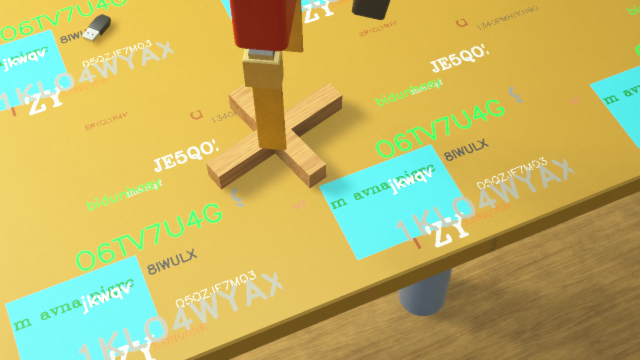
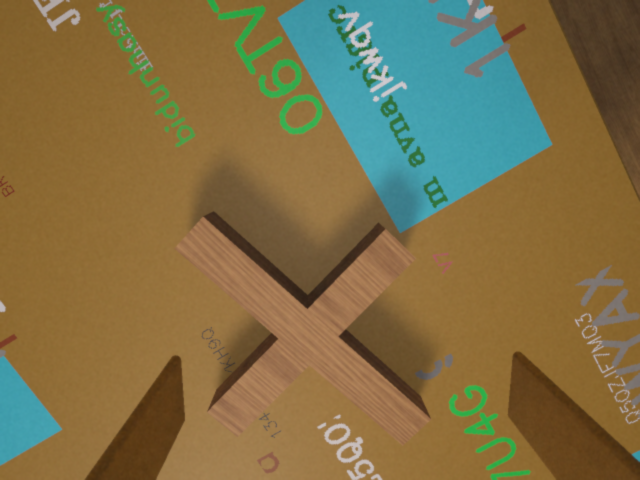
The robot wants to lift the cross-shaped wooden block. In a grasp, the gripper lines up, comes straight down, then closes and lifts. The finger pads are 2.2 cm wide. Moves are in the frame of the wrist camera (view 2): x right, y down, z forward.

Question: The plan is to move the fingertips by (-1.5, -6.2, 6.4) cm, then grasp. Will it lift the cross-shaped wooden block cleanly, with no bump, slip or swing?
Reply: No

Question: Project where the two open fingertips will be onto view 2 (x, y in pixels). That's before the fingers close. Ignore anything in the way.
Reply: (196, 199) and (414, 198)

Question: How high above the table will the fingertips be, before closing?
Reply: 0.4 cm

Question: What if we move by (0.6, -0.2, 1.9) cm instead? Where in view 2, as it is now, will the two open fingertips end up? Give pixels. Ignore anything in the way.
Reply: (220, 363) and (503, 360)

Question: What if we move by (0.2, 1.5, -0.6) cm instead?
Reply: (185, 450) and (525, 445)

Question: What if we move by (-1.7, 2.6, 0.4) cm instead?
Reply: (133, 469) and (449, 464)

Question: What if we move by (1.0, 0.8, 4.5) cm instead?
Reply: (244, 369) and (485, 366)

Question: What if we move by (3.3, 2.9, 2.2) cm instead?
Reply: (297, 451) and (574, 447)

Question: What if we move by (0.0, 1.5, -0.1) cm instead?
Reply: (183, 439) and (510, 434)

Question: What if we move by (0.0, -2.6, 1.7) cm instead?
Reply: (199, 293) and (487, 290)

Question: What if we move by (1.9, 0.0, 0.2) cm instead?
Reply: (247, 385) and (566, 382)
